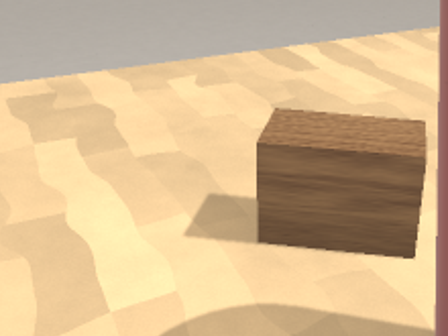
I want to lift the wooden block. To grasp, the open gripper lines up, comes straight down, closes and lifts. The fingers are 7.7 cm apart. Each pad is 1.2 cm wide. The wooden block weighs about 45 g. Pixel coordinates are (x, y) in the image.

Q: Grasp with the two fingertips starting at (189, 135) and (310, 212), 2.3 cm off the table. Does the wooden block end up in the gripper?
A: No
